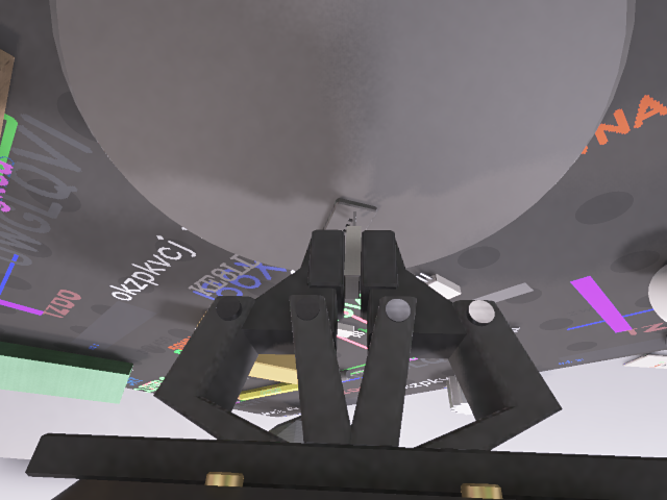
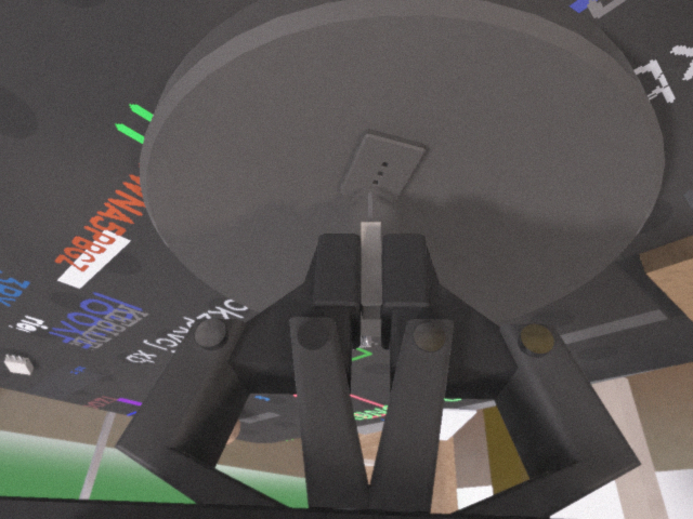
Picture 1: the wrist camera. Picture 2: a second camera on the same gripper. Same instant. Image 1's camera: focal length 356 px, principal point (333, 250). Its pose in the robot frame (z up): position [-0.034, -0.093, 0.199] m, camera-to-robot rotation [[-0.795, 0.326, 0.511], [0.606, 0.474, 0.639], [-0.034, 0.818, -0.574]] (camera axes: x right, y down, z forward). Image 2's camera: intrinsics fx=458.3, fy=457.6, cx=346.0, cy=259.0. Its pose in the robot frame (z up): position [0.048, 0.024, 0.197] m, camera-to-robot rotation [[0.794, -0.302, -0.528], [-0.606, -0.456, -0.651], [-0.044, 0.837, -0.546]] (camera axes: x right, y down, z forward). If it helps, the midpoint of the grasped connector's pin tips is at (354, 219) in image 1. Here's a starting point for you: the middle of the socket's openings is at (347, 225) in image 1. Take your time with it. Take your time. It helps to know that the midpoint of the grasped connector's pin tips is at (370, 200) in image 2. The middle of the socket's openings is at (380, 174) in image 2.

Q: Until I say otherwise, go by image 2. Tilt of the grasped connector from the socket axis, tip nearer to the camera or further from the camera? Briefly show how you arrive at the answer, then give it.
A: If it were straight, the grasped connector would be seen about 49° from end-on
It's seen about 58° from end-on
Its tail end leans 58 - 49 = 9° further from the camera, so its tip points nearer to the camera
Final answer: Nearer

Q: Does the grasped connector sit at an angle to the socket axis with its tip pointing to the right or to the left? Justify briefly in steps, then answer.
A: Tip at (370, 200)
20 mm back along its center line: (371, 295)
If it were straight, that would be at (368, 288)
The difference has a component of 3.3 px to the right
At about 5.69 px/mm, that's 3.3 / 5.69 = 0.6 mm
Its tail end leans asin(0.6 / 20) = 2° that way, so its tip points to the left
Final answer: Left

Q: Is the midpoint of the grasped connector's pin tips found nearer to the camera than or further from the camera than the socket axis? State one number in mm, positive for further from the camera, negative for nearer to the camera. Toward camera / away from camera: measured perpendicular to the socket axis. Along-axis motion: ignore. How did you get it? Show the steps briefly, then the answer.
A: Image 2: tip at (370, 200), socket at (380, 174)
Image 1: tip at (354, 219), socket at (347, 225)
Let g be the gap along the axis, d the offset away from image 2's camera, and s the offset to the right in image 2
s ≈ -2.0 mm
In image 2 it looks 5.0 mm out along the axis: 0.72 g + 0.69 d + 0.01 s = 5.0
In image 1 it looks -1.7 mm out along the axis: 0.78 g - 0.63 d + 0.01 s = -1.7
Solving: g = 2.0 mm, d = 5.2 mm
Final answer: +5.2

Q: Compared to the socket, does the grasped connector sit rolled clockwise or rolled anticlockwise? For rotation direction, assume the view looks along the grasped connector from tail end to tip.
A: Anticlockwise
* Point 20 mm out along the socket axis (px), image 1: (346, 287)
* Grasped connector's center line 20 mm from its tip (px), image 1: (352, 277)
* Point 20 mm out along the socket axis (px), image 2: (380, 262)
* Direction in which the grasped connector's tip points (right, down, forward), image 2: [0.01, -0.91, 0.41]
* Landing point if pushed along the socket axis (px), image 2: (370, 192)
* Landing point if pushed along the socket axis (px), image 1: (354, 213)

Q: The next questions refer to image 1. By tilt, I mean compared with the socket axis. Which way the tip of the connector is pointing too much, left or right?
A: It points too much to the right.

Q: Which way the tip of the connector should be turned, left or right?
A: It should be turned to the left.
